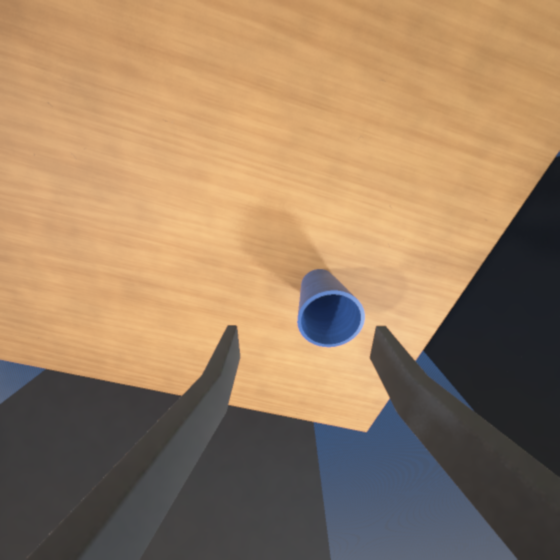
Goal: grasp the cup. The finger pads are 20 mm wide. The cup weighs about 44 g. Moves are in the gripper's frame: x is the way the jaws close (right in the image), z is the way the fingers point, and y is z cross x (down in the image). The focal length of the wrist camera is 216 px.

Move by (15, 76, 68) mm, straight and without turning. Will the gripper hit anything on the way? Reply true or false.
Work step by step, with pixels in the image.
Path of the gripper's tip: (305, 342) to (312, 359)
Height above the table: 167 mm to 99 mm
Nothing is in the way.
Answer: false

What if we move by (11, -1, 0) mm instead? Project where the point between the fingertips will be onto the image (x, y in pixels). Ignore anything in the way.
(328, 340)

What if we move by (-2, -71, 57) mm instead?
(297, 179)

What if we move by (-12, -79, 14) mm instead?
(279, 154)

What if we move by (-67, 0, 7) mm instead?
(172, 332)

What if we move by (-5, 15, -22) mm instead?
(296, 407)

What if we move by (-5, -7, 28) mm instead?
(293, 301)

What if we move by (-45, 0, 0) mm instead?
(211, 342)

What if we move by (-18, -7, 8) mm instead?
(268, 319)
